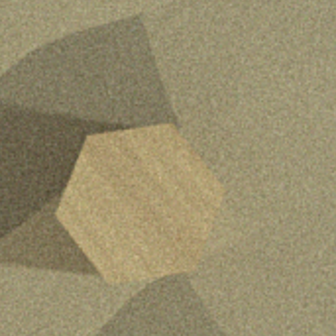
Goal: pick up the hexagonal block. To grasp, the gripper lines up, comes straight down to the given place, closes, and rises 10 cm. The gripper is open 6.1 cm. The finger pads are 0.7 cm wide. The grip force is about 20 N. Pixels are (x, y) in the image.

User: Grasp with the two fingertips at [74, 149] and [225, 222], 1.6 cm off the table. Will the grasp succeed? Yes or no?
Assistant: Yes
